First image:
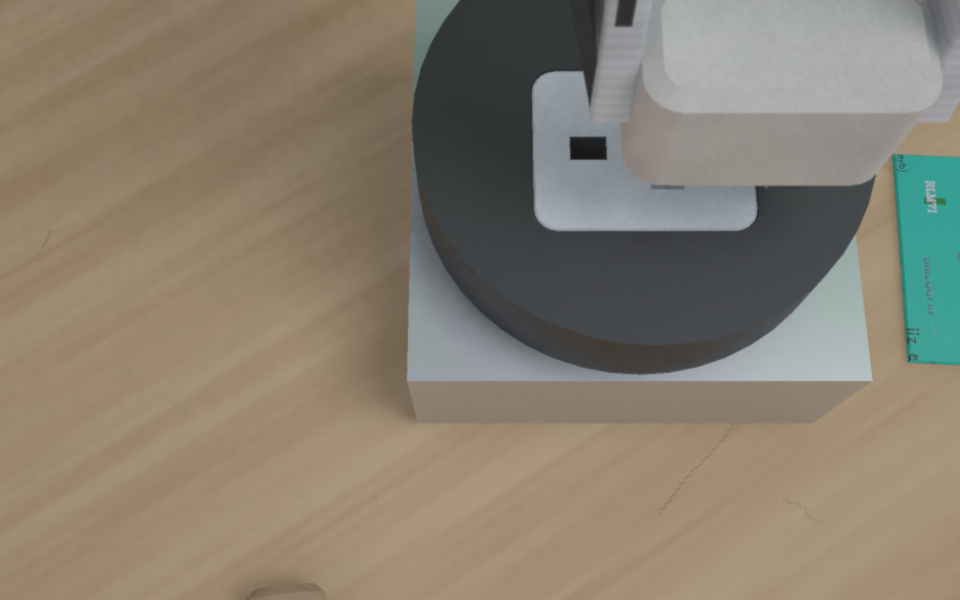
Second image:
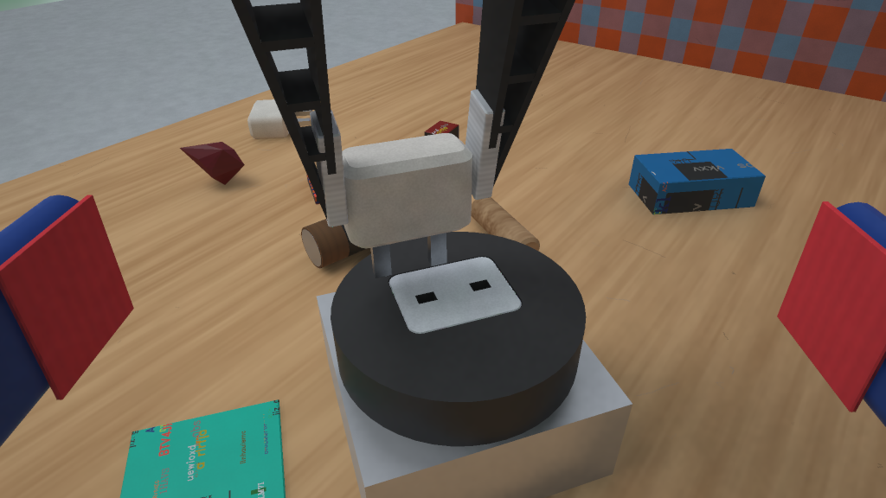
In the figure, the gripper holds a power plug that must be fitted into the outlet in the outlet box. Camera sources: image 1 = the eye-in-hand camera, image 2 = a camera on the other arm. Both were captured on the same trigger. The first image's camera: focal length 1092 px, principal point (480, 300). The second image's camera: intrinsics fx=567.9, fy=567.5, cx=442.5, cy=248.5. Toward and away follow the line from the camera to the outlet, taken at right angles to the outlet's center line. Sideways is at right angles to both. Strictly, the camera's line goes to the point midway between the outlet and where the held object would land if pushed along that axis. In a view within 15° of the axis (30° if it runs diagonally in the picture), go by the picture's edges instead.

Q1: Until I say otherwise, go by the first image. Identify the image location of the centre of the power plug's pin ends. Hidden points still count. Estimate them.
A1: (723, 181)

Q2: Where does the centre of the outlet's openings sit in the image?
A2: (642, 148)

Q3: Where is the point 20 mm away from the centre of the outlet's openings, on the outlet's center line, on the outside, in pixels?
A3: (658, 99)

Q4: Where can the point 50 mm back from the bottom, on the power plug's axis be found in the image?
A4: (794, 40)

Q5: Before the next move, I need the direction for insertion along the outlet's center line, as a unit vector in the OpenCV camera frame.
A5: [0.00, 0.31, 0.95]

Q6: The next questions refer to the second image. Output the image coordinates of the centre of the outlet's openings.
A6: (453, 291)

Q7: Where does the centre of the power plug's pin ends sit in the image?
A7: (410, 268)

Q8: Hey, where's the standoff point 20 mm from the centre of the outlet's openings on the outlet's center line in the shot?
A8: (453, 249)

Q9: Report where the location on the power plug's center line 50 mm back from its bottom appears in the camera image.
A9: (404, 149)

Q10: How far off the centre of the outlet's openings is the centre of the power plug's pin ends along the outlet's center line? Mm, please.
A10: 7.2 mm

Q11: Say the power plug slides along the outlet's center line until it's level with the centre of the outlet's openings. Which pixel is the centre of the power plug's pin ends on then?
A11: (411, 282)

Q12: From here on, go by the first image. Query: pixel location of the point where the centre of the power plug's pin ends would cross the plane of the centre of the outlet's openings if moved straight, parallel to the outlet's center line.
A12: (715, 196)

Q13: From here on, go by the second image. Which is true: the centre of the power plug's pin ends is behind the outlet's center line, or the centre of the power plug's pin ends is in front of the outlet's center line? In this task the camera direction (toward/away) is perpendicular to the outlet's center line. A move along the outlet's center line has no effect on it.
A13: behind

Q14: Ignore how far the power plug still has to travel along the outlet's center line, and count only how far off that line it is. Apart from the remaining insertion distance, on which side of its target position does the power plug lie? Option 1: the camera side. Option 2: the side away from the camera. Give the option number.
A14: 2

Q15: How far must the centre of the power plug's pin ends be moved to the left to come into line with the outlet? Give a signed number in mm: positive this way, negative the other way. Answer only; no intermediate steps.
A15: -16.4

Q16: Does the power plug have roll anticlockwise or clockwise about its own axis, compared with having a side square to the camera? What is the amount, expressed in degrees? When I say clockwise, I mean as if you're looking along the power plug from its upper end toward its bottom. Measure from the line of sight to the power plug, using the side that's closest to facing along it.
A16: anticlockwise, 15°

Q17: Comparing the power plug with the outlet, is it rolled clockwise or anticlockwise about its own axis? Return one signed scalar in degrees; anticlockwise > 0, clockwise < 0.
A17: 0
